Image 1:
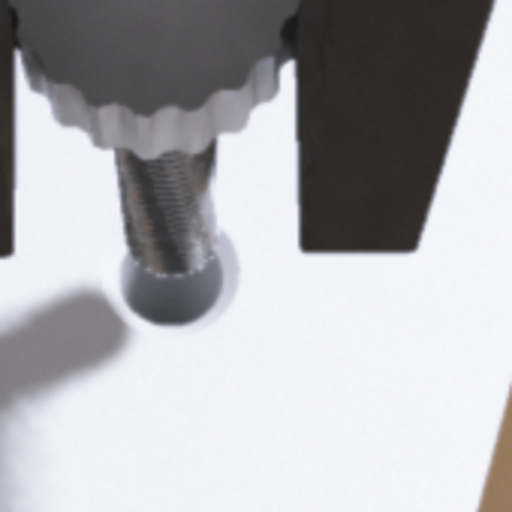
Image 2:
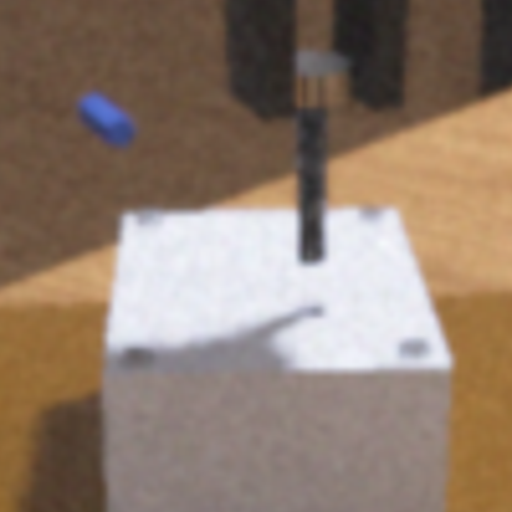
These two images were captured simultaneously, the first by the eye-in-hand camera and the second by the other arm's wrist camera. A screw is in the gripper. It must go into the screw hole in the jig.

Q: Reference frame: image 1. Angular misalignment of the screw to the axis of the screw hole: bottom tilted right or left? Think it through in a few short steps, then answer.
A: Bottom at [172, 233]
30 mm back along its center line: [157, 44]
If it were straight, that would be at [175, 10]
The difference has a component of 17.1 px left
At about 19.54 px/mm, that's 17.1 / 19.54 = 0.9 mm
Its tail end leans asin(0.9 / 30) = 2° that way, so its bottom points right
Answer: Right

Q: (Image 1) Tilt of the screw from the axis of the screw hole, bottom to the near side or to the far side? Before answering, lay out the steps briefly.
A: Bottom at [172, 233]
30 mm back along its center line: [157, 44]
If it were straight, that would be at [175, 10]
The difference has a component of 33.4 px to the near side
At about 17.87 px/mm, that's 33.4 / 17.87 = 1.9 mm
Its tail end leans asin(1.9 / 30) = 4° that way, so its bottom points to the far side
Answer: Far side

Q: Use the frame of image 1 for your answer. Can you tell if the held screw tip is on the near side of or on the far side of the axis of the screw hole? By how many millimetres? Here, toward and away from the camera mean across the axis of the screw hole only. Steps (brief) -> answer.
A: Image 1: bottom at [172, 233], screw hole at [170, 271]
Image 2: bottom at [311, 260], screw hole at [308, 308]
Let g be the gap along the axis, d the offset away from image 1's camera, and s the offset to the right in image 1
s ≈ 0.1 mm
In image 1 it looks 2.3 mm out along the axis: 0.37 g + 0.93 d = 2.3
In image 2 it looks 8.8 mm out along the axis: 0.92 g + 0.36 d + 0.13 s = 8.8
Solving: g = 10.2 mm, d = -1.6 mm
Answer: Near side, 1.6 mm

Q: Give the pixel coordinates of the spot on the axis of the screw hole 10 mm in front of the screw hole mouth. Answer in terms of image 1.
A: [171, 212]

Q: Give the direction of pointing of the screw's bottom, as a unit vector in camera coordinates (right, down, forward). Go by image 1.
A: [0.05, 0.19, 0.98]

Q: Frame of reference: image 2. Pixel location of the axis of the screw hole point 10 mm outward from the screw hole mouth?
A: [308, 258]

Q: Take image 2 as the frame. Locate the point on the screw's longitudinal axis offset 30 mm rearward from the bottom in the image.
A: [311, 108]

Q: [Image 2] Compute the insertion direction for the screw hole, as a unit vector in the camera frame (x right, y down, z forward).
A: [-0.03, 0.96, 0.29]

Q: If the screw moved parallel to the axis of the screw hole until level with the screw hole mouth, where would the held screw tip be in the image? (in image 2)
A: [311, 311]

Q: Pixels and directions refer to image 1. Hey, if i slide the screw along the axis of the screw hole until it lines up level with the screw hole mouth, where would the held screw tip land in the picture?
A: [171, 292]

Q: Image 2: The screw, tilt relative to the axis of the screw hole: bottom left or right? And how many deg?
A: 0°

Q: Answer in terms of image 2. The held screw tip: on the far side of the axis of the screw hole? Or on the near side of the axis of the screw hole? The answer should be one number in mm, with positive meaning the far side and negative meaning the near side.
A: -1.3

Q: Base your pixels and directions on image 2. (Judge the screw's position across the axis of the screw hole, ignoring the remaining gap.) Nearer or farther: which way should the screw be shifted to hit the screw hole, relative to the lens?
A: Farther
